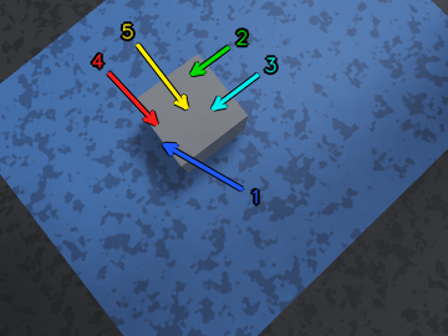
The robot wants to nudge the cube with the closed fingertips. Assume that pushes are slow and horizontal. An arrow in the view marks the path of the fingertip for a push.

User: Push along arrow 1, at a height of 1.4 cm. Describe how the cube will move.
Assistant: It slides, and turns clockwise by about 45° (seen from above).
